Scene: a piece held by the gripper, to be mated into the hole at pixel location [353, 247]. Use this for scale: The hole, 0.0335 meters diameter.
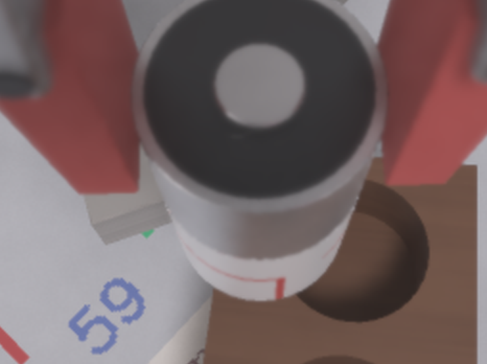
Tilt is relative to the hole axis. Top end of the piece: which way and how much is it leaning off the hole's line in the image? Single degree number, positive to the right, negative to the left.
3°

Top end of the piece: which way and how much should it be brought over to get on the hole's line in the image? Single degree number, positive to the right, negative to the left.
-3°

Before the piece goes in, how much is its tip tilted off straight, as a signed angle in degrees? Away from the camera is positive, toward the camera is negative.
+4°

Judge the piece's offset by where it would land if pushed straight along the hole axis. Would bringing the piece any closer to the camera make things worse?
Yes

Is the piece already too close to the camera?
Yes

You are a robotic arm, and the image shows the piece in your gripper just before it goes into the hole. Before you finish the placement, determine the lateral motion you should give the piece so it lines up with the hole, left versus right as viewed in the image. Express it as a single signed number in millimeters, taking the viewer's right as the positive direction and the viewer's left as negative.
+19.7 mm
